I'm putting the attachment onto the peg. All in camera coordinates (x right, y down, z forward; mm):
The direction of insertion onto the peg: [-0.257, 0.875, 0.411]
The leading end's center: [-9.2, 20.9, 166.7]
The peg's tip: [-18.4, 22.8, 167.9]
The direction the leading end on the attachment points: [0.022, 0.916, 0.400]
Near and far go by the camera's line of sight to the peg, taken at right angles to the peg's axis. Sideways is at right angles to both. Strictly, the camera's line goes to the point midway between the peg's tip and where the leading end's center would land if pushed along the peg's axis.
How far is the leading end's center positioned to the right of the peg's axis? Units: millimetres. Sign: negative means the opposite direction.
8
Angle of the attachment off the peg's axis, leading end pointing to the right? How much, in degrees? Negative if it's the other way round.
16
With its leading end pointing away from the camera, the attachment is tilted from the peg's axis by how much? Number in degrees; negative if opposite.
0
